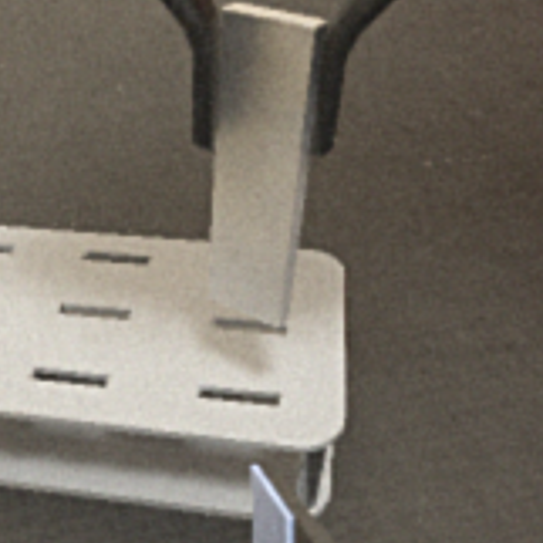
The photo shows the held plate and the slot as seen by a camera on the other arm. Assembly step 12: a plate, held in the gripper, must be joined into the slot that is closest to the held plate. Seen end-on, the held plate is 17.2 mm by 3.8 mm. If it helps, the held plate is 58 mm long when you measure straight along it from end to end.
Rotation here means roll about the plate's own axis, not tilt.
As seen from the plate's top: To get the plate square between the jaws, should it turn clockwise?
No
